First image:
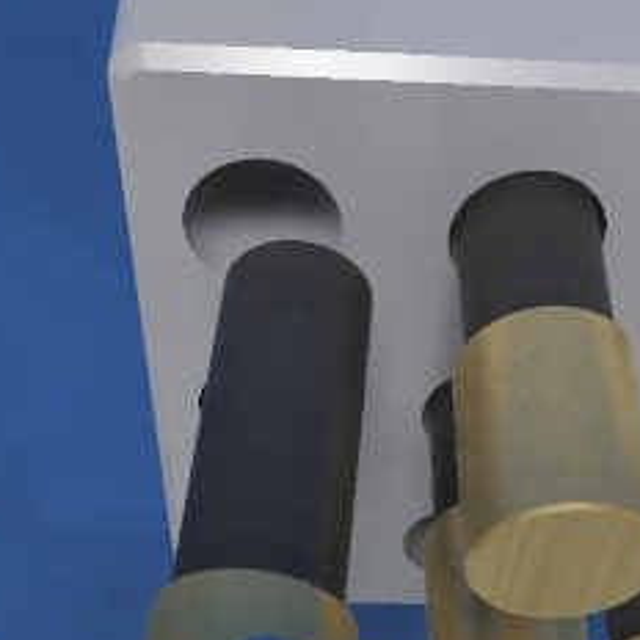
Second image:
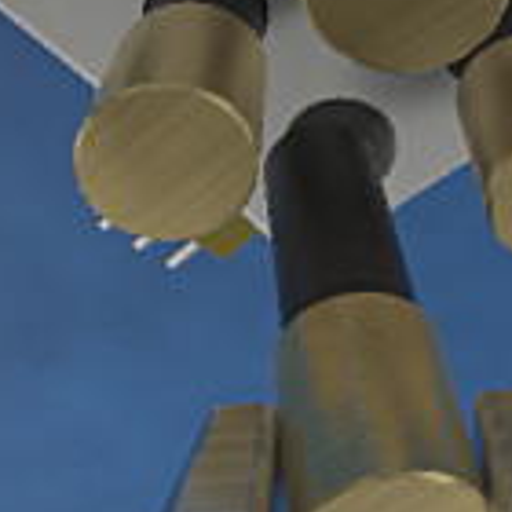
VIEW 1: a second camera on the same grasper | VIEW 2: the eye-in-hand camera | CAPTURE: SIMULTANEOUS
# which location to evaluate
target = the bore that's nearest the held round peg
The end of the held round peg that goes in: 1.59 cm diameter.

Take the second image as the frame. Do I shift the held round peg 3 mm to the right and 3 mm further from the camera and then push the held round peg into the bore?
No. Tilt the held round peg's tail end 5° to the left and 2° nearer to the camera, pivoting on its tip. Then make that move, and push it straight in.
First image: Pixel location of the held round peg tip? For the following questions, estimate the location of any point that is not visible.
(300, 284)
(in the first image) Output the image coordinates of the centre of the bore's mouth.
(262, 227)
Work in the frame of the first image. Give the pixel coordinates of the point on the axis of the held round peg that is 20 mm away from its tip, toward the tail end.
(280, 433)
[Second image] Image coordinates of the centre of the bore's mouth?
(339, 148)
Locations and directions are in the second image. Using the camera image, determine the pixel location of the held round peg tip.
(318, 163)
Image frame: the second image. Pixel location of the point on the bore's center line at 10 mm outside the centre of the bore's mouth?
(342, 180)
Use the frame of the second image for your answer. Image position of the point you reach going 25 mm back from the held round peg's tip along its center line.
(339, 266)
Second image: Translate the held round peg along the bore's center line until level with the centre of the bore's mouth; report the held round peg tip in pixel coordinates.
(317, 132)
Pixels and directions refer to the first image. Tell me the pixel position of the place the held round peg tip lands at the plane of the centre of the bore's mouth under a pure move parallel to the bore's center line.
(301, 222)
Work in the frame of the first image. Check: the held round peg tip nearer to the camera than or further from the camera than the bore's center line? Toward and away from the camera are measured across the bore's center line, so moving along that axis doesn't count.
nearer
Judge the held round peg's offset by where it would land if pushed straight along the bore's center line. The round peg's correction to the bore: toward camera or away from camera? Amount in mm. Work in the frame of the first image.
Away from camera, 1 mm.
